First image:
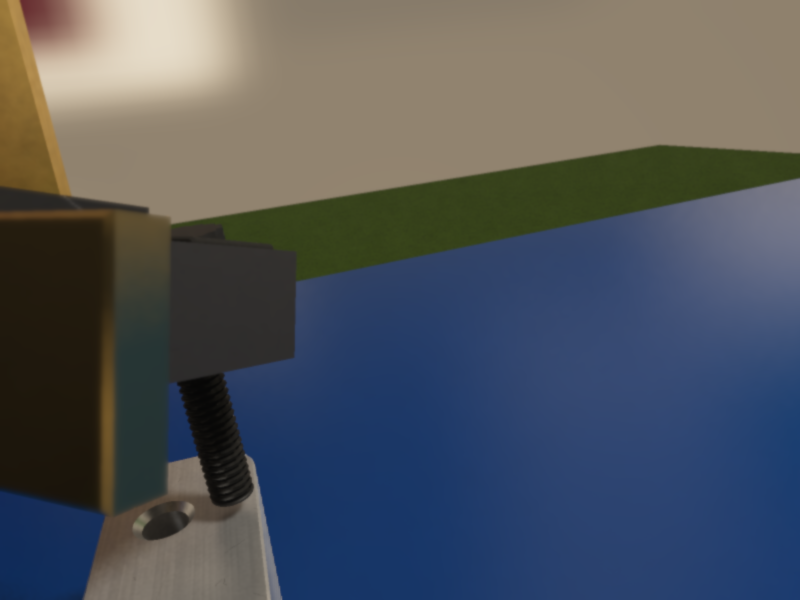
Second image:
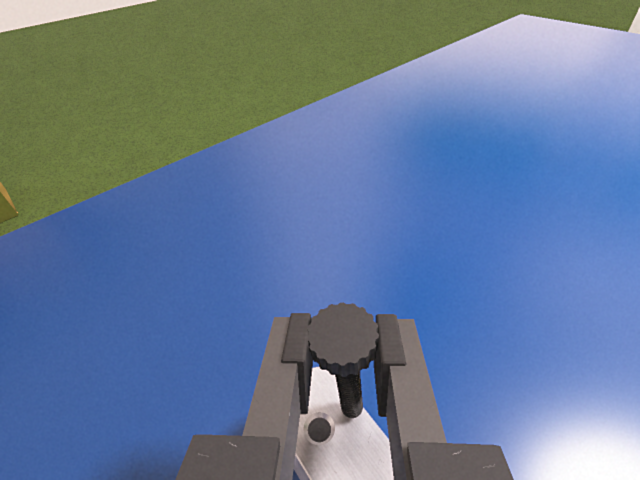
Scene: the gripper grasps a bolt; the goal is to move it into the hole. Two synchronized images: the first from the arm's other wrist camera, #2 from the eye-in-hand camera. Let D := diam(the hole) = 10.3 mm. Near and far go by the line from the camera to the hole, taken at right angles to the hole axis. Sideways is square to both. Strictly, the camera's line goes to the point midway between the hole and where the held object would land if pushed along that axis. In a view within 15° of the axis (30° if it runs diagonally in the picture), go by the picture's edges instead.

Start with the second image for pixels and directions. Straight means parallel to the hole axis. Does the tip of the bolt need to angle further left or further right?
Further left
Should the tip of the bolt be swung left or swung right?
It should be swung left.
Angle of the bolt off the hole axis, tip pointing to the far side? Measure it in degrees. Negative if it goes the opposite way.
-1
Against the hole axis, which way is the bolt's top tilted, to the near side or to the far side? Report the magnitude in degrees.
1 deg to the far side
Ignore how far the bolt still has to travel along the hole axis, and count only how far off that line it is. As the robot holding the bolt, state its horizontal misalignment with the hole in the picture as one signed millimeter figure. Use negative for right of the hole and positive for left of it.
-14.6 mm
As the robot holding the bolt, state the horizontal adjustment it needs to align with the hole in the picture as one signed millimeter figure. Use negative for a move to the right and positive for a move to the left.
+14.6 mm
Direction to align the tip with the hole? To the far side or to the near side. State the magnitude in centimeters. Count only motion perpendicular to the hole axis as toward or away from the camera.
0.71 cm to the near side
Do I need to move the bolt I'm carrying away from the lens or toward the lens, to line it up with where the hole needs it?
I need to move it toward the lens.
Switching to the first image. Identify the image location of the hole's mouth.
(164, 519)
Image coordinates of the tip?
(233, 494)
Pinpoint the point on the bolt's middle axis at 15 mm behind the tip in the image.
(216, 436)
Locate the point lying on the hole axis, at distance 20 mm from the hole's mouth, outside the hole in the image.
(144, 443)
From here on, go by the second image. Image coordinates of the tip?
(352, 407)
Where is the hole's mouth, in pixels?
(319, 428)
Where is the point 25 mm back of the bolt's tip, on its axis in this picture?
(348, 380)
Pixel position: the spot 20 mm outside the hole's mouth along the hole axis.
(317, 409)
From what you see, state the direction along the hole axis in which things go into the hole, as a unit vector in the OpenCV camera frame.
[0.04, 0.72, 0.69]
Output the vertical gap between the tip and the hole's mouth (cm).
0.39
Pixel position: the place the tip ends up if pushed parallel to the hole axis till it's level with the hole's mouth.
(351, 410)
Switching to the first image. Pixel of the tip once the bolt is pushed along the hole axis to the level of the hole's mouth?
(236, 508)
